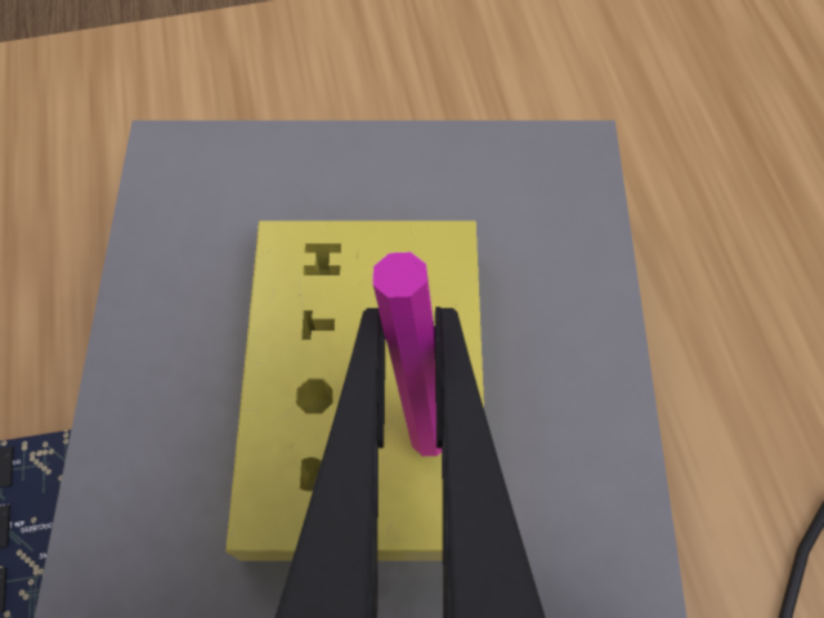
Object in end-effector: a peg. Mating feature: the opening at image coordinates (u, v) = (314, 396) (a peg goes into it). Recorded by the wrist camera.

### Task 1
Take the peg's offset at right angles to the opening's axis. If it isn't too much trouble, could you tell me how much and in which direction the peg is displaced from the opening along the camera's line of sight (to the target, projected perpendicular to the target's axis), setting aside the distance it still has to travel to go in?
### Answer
12.8 mm toward the camera

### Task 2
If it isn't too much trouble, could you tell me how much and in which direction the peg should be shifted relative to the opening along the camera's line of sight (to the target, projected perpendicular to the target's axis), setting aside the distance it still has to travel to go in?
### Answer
12.8 mm away from the camera

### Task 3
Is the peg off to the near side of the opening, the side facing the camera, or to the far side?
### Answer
near

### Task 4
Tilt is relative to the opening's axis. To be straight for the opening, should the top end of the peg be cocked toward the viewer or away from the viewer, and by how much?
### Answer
Toward the viewer, 7°

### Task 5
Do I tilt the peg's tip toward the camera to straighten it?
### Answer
No.

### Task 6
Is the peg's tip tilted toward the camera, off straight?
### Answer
Yes.

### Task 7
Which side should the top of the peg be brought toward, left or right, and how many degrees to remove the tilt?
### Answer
Right, 4°

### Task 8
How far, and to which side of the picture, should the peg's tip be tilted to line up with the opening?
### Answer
4° to the left

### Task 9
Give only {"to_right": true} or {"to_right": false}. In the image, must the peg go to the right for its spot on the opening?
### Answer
{"to_right": false}

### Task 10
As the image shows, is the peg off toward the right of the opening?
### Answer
Yes
